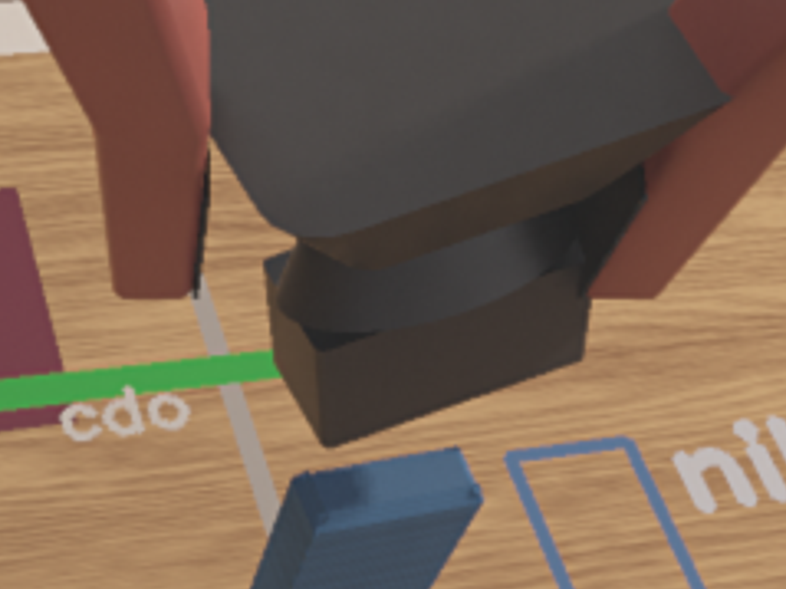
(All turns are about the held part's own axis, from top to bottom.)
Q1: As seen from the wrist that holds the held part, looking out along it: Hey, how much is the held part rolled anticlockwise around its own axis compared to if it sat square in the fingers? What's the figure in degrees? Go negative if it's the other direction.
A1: 17
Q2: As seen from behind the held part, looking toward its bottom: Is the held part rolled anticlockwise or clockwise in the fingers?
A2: Anticlockwise
